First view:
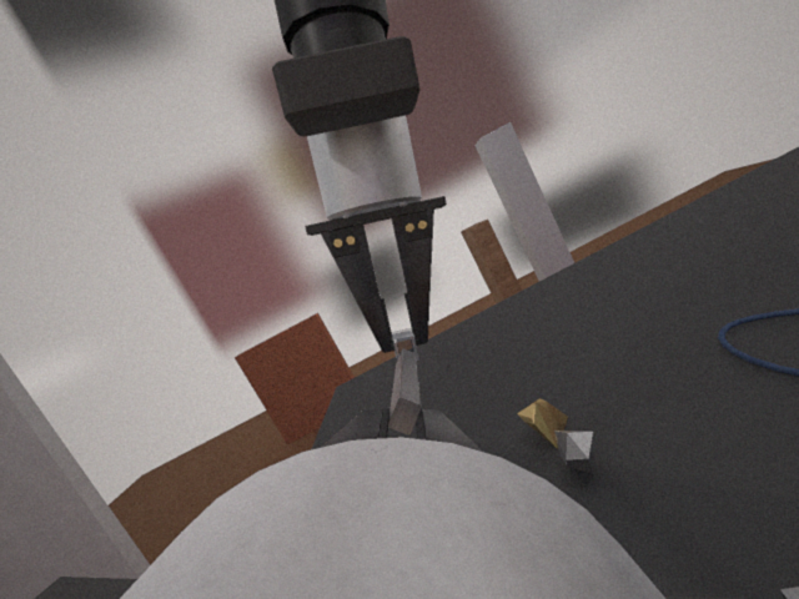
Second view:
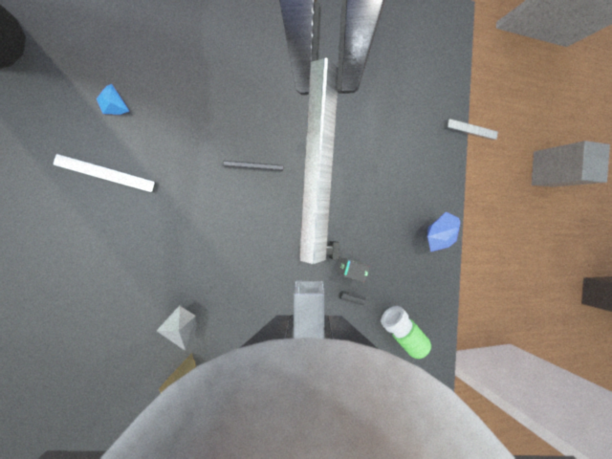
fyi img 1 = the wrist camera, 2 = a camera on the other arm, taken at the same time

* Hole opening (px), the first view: (406, 350)
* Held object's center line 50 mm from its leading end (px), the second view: (319, 153)
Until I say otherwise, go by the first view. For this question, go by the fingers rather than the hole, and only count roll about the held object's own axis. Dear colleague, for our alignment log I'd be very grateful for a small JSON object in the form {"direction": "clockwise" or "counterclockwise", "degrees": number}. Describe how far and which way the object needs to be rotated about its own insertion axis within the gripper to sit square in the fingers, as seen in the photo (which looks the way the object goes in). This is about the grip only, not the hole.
{"direction": "counterclockwise", "degrees": 20}
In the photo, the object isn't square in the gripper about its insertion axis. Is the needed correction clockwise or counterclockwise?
Counterclockwise
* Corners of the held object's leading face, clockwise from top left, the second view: (298, 260), (312, 256), (326, 259), (313, 263)
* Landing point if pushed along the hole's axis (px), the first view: (404, 356)
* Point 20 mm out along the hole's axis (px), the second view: (309, 246)
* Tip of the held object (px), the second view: (312, 259)
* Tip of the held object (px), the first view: (405, 359)
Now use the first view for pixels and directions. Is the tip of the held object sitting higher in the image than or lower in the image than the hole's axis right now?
Lower
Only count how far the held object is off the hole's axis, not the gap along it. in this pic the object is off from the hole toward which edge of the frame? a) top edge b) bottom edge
b
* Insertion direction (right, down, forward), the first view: [-0.03, 0.01, 1.00]
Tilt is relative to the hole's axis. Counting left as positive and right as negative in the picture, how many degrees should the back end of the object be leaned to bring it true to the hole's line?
-3°
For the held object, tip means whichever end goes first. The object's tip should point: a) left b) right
a
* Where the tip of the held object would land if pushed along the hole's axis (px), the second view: (312, 284)
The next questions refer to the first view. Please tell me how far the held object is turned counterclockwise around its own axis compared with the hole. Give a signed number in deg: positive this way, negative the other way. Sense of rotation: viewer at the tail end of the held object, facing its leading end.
-34
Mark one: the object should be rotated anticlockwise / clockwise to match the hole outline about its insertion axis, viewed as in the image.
anticlockwise
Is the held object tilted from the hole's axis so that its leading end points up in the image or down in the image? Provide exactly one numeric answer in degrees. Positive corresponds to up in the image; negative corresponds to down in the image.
3
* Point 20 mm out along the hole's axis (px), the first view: (407, 355)
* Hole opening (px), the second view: (309, 287)
